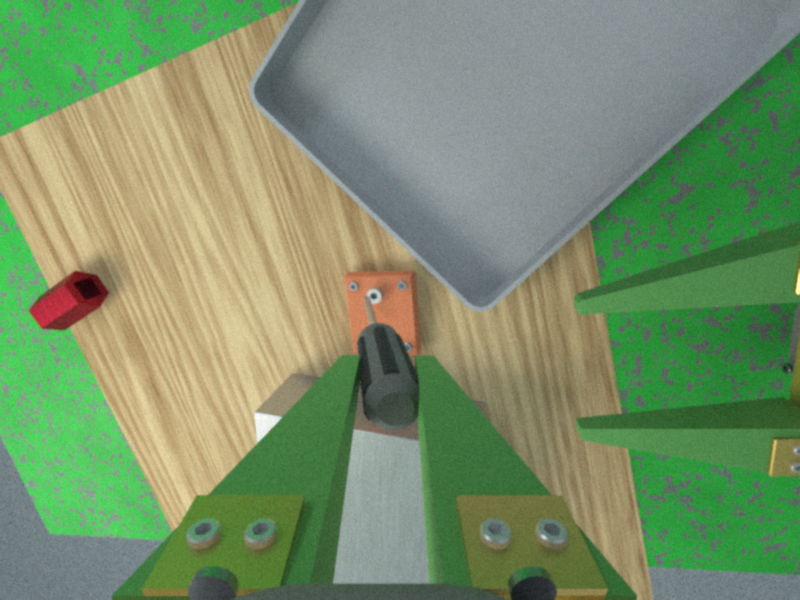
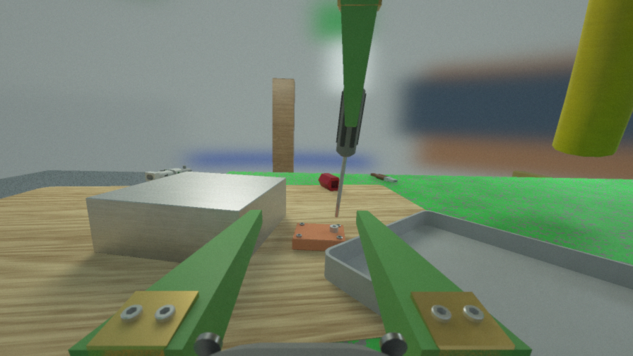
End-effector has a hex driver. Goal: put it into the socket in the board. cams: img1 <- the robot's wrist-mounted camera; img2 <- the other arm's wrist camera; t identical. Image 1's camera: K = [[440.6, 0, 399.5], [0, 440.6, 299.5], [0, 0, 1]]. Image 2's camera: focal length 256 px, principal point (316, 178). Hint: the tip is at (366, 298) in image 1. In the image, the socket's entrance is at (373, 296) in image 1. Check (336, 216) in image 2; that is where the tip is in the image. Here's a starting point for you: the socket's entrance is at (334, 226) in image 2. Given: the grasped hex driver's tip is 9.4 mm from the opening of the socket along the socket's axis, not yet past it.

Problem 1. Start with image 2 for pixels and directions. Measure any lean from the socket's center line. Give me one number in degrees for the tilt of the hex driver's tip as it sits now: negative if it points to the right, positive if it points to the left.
+4°
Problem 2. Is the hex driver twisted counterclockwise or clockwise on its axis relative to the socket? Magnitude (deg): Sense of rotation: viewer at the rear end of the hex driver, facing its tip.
Can't tell exactly from this view: somewhere between 24° clockwise and 14° counterclockwise. A closer look or another angle would help.
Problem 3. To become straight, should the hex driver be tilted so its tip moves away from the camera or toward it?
It should be tilted so its tip moves toward the camera.
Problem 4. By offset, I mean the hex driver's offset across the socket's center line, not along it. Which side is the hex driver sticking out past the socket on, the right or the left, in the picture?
right
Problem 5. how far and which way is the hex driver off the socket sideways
1.8 mm right
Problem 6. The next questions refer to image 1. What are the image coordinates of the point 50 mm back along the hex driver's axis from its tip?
(374, 327)
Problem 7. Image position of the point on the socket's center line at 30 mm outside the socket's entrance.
(356, 315)
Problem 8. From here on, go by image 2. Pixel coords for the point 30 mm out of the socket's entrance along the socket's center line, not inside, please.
(335, 195)
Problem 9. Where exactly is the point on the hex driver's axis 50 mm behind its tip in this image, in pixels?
(342, 171)
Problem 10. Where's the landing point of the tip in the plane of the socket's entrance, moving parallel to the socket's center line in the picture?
(336, 225)
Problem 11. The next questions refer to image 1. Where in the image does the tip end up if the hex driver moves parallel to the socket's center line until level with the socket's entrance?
(372, 293)
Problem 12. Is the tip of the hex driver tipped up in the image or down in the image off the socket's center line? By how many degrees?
down, 5°
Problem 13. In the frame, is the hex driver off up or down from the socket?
up
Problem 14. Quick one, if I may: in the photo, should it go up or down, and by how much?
Down, 1.8 mm
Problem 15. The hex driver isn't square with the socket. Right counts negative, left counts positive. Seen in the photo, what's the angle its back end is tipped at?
-21°
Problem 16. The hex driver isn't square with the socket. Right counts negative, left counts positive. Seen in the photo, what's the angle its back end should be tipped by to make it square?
21°
